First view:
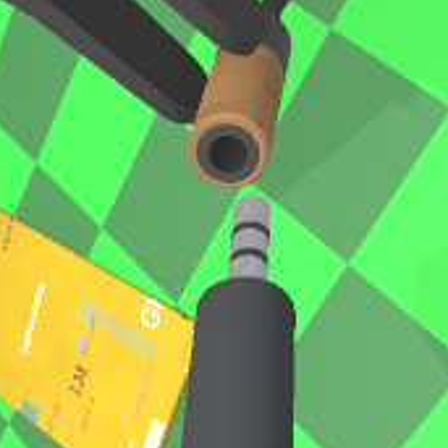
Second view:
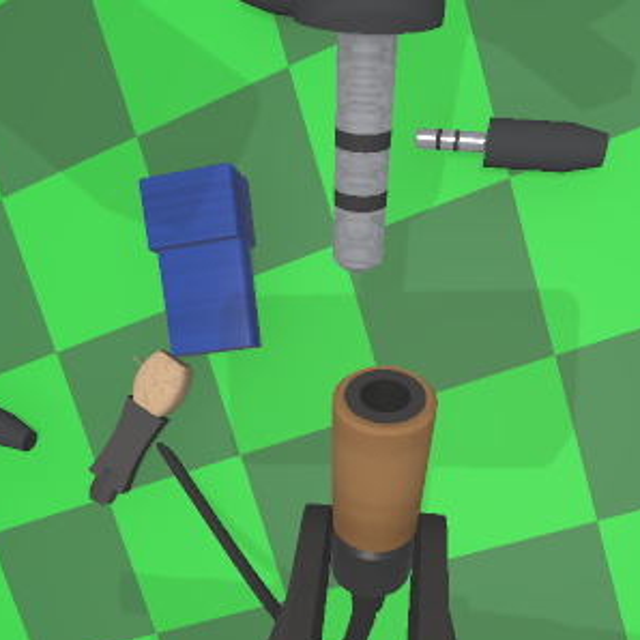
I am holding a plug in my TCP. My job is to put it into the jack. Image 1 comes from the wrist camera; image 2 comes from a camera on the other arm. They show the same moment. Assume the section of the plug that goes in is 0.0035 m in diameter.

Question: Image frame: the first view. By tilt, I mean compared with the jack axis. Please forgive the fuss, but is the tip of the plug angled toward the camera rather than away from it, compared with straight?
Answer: Yes

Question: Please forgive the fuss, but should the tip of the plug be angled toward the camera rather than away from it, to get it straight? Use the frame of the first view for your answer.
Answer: No

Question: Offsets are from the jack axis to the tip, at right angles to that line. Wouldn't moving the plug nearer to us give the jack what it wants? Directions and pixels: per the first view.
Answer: No

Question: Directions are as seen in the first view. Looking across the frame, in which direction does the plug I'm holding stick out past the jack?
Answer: To the right.

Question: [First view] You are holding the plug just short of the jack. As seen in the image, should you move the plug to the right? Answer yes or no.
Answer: No

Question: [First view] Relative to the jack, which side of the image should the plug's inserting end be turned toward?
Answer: Right

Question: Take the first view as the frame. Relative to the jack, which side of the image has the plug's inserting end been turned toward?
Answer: Left

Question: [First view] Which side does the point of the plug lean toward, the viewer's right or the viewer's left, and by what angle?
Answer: The viewer's left, 6°
